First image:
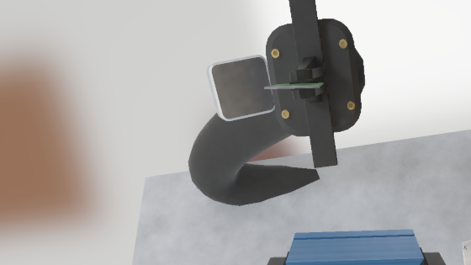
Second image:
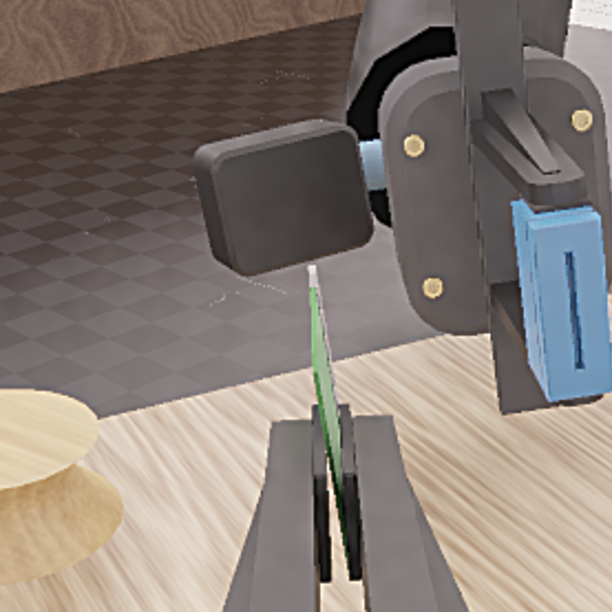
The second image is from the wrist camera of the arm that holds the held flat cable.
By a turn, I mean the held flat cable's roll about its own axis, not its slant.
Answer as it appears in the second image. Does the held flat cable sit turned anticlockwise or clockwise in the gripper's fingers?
Anticlockwise
